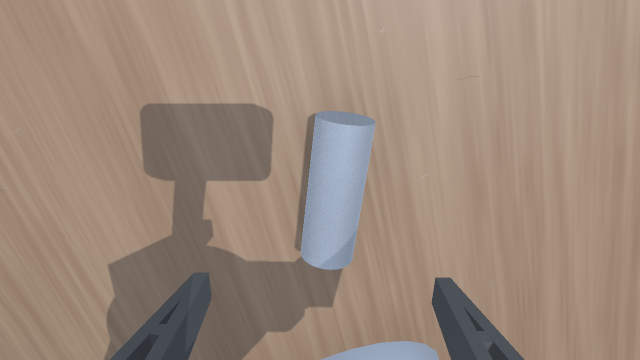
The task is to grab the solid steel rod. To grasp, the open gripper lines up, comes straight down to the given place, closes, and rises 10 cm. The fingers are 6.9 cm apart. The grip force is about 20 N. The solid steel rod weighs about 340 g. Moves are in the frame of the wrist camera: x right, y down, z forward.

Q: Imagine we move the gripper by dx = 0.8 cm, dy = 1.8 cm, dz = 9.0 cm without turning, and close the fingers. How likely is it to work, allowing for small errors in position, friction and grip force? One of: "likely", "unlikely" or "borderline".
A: unlikely

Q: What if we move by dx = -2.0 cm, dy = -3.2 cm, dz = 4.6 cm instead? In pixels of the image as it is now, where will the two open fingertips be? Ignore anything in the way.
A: (195, 181) and (354, 184)

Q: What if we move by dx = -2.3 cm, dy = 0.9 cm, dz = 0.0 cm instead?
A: (135, 315) and (358, 320)

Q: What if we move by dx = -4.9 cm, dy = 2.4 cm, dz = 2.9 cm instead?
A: (105, 327) and (283, 331)

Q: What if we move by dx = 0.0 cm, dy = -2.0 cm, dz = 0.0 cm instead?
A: (210, 222) and (433, 226)

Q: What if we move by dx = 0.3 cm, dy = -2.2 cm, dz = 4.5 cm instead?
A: (247, 204) and (408, 207)

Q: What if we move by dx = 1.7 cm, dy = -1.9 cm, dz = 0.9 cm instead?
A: (268, 221) and (475, 225)

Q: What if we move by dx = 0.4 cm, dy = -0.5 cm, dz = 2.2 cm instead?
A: (238, 255) and (425, 258)

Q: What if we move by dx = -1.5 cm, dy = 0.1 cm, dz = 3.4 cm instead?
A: (196, 263) and (368, 266)
